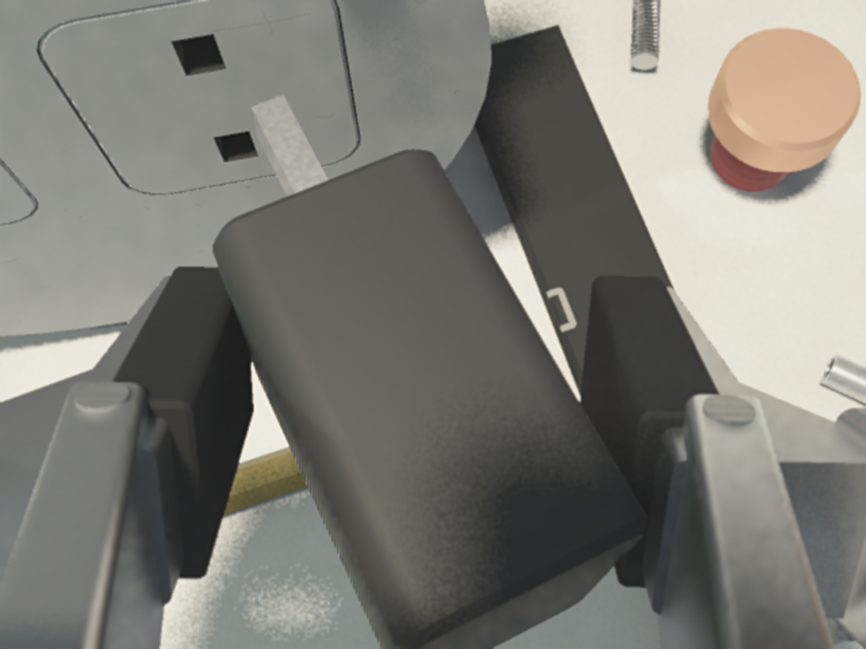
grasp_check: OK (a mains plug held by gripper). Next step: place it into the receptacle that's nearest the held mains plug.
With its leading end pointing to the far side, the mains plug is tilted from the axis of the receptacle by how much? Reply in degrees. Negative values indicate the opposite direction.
5.7
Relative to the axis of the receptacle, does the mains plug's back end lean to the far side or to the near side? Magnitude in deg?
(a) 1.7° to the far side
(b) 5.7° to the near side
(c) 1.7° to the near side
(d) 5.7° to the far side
b
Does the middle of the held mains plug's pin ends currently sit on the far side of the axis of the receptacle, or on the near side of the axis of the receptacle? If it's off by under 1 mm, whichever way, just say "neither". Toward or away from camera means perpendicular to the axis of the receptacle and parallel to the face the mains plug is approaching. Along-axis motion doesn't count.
Far side
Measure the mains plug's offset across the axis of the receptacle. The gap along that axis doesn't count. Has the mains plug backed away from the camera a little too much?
Yes
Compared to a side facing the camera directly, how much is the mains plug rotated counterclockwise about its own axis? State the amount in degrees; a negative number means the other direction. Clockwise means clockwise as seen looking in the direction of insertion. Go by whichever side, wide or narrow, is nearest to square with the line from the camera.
-8.8
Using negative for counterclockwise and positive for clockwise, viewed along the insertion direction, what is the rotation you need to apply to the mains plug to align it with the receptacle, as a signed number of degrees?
-4.0°
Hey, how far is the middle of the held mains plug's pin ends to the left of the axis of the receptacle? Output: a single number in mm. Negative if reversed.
-6
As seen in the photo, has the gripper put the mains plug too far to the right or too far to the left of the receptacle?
It has put it too far to the right.
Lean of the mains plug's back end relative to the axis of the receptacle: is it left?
No
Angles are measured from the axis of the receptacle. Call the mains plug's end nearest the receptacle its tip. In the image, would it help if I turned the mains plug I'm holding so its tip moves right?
Yes
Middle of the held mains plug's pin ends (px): (279, 165)
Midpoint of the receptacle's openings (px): (219, 104)
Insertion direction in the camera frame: [-0.19, -0.93, 0.32]
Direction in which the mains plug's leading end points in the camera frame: [-0.44, -0.82, 0.36]
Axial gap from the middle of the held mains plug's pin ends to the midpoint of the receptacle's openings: 8 mm
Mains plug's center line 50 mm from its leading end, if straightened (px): (344, 557)
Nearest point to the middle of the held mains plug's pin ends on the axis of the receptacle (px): (227, 162)
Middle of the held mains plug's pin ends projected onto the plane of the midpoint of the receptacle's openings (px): (269, 109)
